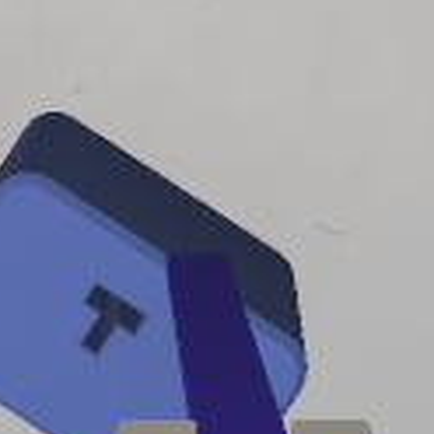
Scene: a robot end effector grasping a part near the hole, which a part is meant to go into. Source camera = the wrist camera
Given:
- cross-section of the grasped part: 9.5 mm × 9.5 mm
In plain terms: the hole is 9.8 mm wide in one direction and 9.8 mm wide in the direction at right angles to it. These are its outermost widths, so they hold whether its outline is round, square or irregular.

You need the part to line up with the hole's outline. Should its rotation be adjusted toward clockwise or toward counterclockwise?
It should be adjusted toward clockwise.
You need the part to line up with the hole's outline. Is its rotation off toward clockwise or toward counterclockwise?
It's off toward counterclockwise.
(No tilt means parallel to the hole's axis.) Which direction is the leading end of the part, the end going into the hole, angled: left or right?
left
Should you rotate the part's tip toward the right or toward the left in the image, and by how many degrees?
Toward the right, 3.4°
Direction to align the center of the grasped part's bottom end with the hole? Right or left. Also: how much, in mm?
13.8 mm left
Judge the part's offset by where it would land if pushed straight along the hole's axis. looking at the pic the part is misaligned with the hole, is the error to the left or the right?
to the right
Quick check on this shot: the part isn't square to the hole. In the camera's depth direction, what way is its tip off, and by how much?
Away from the camera, 8.0°
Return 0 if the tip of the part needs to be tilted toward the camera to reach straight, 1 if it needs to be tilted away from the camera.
0
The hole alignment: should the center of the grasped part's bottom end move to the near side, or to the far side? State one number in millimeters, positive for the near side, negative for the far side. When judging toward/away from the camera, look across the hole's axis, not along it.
-10.0
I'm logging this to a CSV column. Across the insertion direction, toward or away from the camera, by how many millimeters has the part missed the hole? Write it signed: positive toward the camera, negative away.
10.0
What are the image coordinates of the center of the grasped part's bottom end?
(195, 283)
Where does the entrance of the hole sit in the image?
(105, 325)
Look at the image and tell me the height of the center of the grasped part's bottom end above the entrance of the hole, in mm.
3.4
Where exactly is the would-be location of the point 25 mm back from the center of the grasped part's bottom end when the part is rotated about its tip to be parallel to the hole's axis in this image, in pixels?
(193, 353)
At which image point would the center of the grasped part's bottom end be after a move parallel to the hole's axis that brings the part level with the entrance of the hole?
(195, 275)
